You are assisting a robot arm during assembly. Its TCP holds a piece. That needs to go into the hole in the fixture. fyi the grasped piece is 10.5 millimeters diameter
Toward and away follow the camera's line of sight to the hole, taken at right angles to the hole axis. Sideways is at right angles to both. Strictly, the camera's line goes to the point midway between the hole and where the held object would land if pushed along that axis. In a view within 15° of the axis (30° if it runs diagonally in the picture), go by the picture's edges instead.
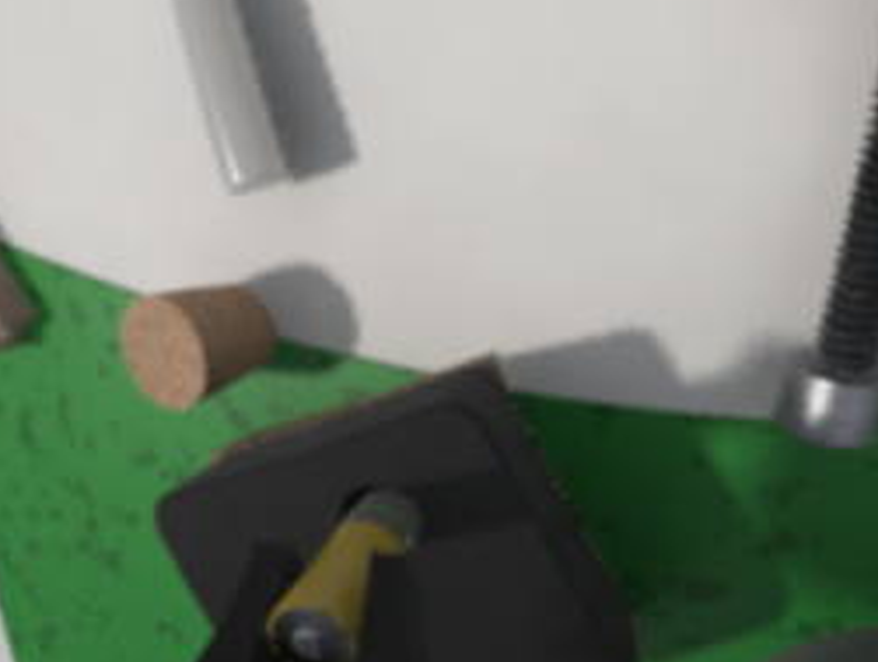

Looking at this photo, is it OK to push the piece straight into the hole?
No. Move the piece 0.21 cm left and 0.14 cm to the far side. Then slide it straight in.
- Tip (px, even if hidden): (389, 518)
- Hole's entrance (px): (374, 517)
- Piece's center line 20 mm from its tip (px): (359, 564)
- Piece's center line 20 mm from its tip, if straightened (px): (359, 564)
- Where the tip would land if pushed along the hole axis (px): (389, 517)
